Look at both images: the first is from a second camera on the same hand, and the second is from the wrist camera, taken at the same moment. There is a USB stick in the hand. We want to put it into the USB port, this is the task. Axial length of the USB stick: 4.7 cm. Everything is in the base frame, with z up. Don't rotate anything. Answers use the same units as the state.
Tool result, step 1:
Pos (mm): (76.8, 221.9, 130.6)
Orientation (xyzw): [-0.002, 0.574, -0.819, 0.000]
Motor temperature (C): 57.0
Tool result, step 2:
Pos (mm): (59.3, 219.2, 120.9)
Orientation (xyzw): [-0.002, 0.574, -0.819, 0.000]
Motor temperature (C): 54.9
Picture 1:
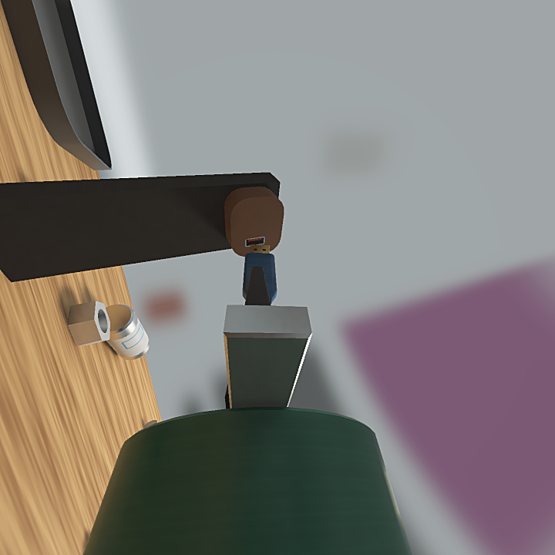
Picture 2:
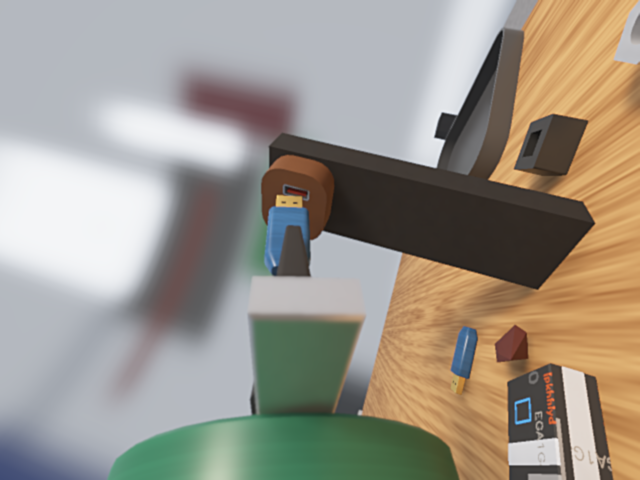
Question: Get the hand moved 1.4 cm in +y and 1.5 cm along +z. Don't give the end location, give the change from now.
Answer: (0.0, 14.0, 15.0)
